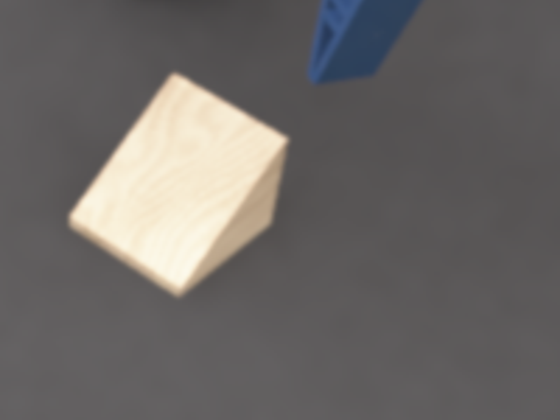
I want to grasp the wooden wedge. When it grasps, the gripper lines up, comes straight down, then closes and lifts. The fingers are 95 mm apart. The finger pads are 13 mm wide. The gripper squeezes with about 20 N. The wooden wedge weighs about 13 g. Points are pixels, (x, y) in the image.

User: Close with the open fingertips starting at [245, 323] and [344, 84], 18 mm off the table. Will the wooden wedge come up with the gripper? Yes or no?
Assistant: No
